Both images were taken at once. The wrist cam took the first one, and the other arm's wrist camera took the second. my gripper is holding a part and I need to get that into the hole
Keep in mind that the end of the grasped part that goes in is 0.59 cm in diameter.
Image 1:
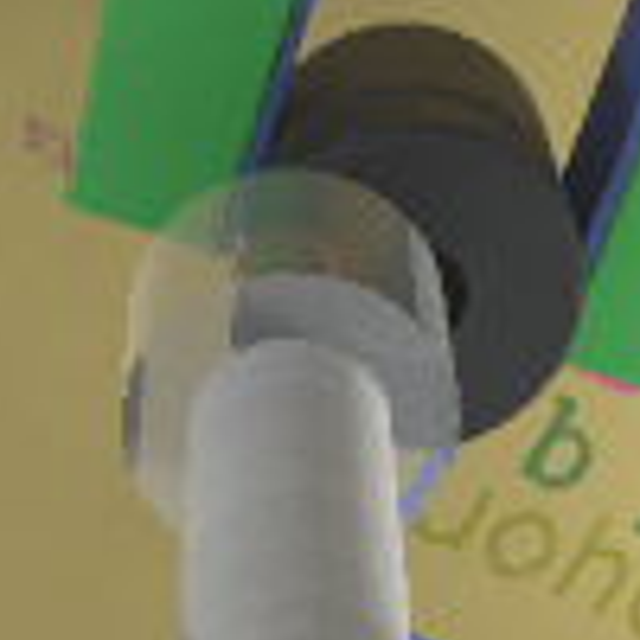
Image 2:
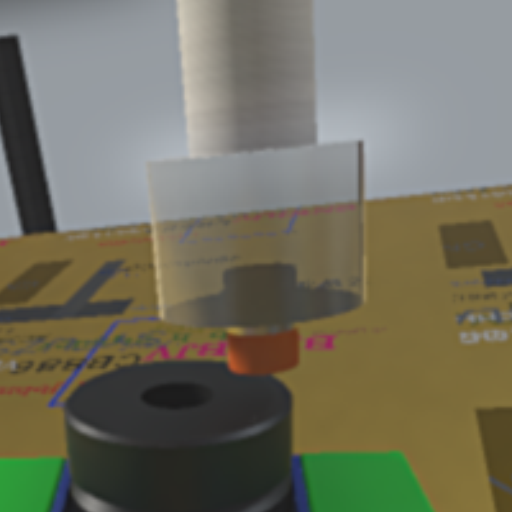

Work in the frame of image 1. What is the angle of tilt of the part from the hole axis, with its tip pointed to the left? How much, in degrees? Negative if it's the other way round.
1
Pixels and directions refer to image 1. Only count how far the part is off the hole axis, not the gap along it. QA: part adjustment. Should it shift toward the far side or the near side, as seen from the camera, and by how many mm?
Far side, 2.5 mm
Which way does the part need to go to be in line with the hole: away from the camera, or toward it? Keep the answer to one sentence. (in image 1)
It needs to go away from the camera.
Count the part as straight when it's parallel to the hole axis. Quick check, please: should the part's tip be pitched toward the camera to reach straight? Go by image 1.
No
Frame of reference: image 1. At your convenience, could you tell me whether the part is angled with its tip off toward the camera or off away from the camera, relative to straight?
Toward
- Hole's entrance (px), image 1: (411, 296)
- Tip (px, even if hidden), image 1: (286, 274)
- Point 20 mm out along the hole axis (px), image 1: (426, 441)
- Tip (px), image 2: (264, 365)
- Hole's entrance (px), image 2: (177, 395)
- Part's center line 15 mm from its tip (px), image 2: (254, 179)
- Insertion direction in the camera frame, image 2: [0.05, 0.90, 0.43]
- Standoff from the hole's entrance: 2.4 mm
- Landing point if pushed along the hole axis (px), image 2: (264, 392)
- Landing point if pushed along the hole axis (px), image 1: (286, 259)
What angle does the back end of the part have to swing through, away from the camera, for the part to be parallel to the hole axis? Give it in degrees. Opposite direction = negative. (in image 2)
-5
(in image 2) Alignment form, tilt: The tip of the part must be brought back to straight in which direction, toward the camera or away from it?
The tip must be brought back 5° away from the camera.
